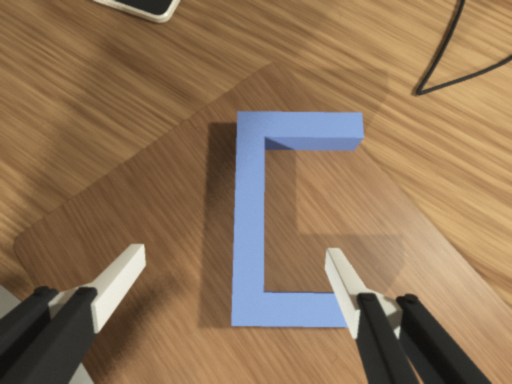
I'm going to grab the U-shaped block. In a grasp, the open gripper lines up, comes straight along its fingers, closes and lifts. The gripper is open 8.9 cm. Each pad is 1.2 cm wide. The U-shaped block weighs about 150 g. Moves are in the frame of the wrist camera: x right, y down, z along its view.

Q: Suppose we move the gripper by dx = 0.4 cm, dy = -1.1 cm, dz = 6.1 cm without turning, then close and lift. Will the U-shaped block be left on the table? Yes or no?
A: Yes

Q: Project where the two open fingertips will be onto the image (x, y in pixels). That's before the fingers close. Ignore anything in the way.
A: (181, 222) and (312, 224)

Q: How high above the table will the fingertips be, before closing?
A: 3.2 cm

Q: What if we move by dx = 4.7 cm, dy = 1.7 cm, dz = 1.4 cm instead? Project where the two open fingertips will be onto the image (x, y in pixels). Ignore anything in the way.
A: (240, 281) and (407, 284)

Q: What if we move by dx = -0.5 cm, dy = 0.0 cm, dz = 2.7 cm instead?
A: (151, 246) and (306, 249)

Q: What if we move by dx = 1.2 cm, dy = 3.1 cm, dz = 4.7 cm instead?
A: (189, 289) and (329, 292)

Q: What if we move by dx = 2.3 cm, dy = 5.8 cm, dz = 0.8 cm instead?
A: (194, 364) and (367, 368)

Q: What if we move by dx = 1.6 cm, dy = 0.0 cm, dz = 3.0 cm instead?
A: (190, 245) and (343, 248)

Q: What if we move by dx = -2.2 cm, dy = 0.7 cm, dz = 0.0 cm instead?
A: (101, 269) and (281, 272)

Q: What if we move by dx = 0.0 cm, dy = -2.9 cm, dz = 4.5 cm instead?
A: (169, 195) and (310, 198)

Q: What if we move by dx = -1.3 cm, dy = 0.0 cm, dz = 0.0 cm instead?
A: (118, 255) and (299, 258)
